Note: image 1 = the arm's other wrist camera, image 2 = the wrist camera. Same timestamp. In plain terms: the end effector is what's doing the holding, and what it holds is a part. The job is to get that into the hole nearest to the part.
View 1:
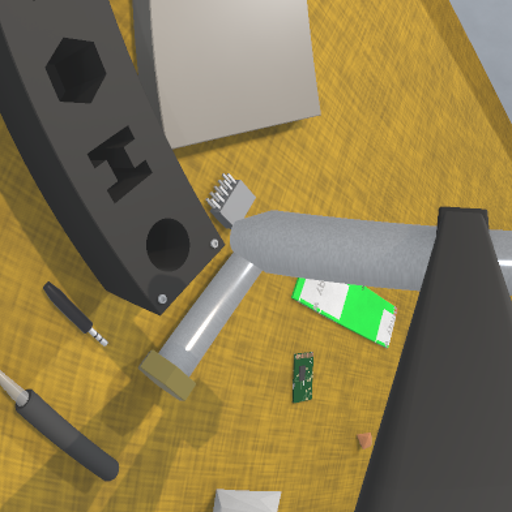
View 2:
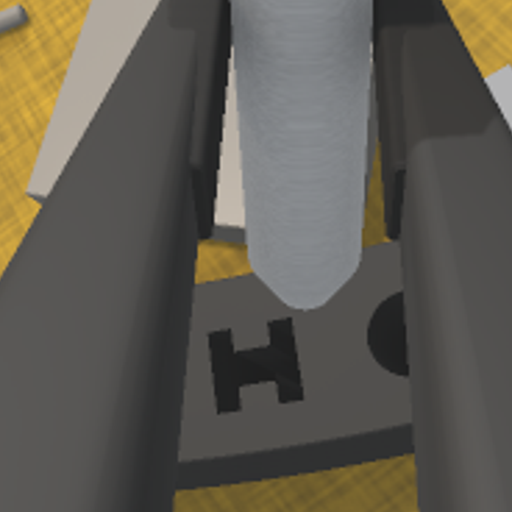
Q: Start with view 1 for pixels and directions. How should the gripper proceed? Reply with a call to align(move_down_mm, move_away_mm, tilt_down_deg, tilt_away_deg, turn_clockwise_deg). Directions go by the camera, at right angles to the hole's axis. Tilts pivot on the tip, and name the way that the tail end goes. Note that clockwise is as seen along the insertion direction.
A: align(7.9, 7.1, -1, -25, 0)
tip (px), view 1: (236, 236)
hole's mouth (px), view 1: (168, 245)
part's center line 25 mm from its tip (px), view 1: (304, 246)
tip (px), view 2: (304, 287)
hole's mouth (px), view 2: (413, 332)
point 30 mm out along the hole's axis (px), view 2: (386, 306)
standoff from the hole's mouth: 55.6 mm
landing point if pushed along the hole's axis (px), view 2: (371, 339)
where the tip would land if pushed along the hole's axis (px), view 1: (157, 224)
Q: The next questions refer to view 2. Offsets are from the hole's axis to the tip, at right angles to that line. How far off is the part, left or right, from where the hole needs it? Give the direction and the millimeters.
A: 10.6 mm left
